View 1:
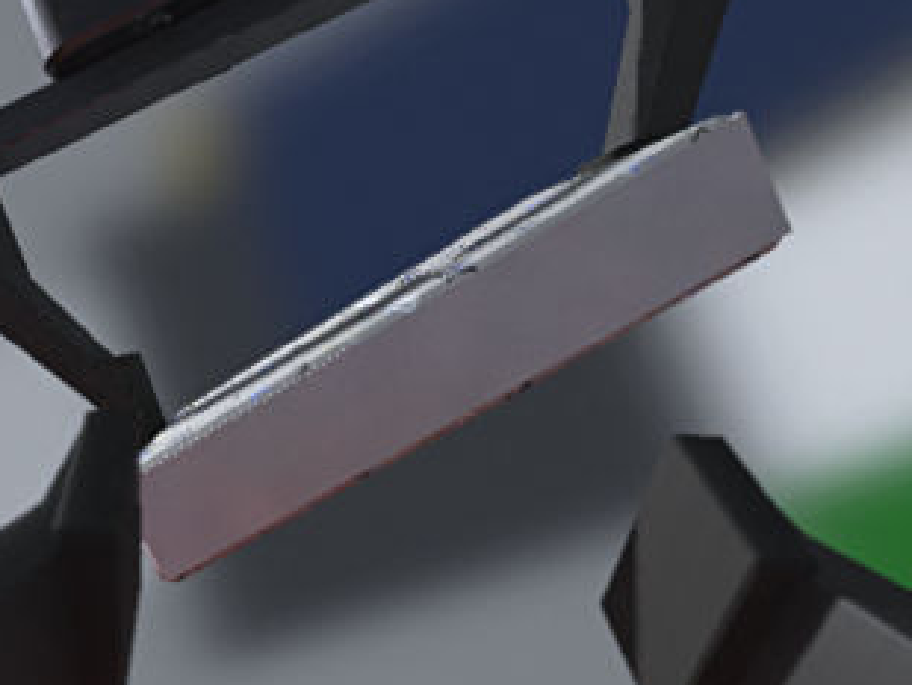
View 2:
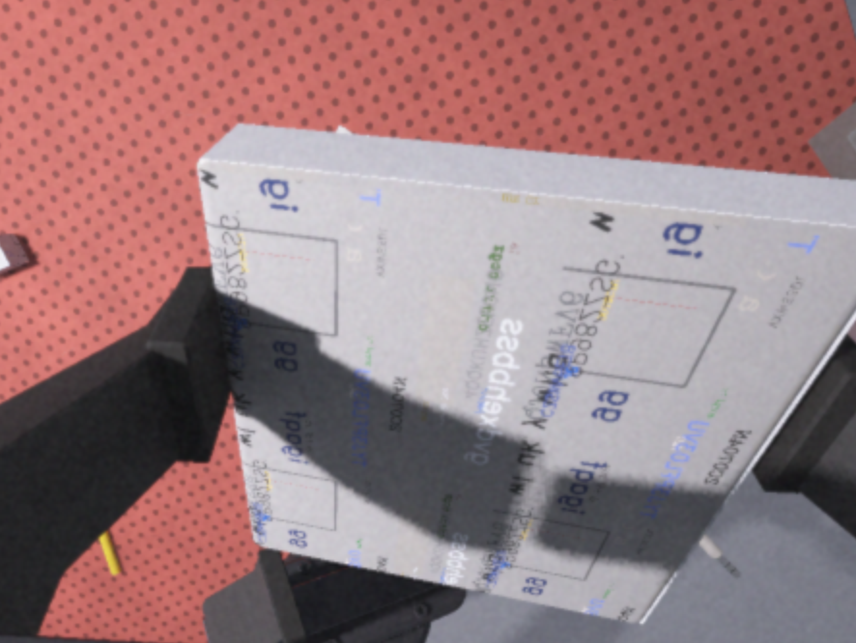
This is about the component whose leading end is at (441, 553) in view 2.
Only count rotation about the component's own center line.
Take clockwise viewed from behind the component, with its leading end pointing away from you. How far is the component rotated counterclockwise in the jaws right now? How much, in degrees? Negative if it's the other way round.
-10
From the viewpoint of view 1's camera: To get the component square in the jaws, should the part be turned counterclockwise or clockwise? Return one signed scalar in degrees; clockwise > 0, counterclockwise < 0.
10
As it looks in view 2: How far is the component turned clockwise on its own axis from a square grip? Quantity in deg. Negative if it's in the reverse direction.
10
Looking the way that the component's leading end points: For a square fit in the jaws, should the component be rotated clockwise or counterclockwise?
counterclockwise
